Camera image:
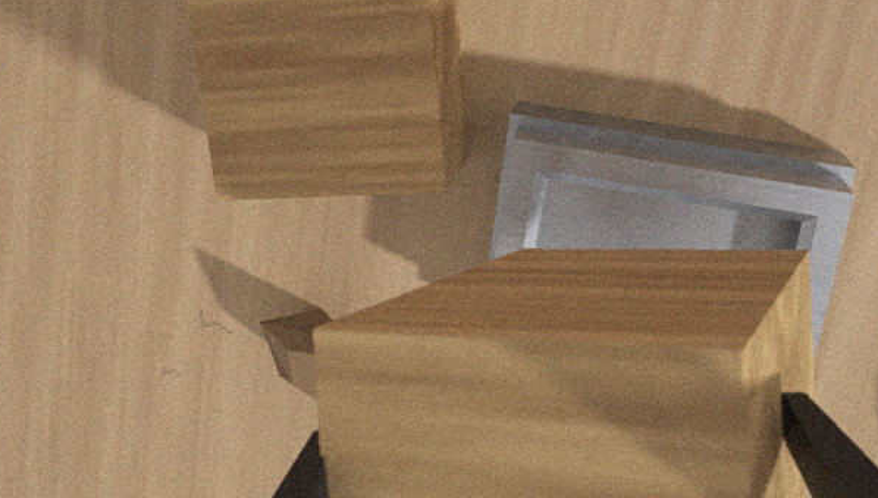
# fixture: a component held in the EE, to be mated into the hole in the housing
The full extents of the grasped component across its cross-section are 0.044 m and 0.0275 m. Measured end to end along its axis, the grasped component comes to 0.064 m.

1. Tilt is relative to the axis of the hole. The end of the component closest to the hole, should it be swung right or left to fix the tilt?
It should be swung left.
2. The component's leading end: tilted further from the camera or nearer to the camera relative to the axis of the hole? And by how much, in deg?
12 degrees further
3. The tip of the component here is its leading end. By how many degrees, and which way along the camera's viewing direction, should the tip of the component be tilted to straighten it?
12° toward the camera
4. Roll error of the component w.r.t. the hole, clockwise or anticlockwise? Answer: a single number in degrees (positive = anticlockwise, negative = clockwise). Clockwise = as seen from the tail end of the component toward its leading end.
14
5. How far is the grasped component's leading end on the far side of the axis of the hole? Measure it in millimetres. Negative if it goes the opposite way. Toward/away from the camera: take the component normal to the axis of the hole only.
0
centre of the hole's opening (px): [657, 277]
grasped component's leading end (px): [661, 337]
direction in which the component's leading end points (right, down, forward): [0.43, -0.05, 0.90]
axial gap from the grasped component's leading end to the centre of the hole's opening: 26 mm
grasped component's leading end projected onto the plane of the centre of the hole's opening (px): [657, 277]
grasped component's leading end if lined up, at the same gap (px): [661, 338]
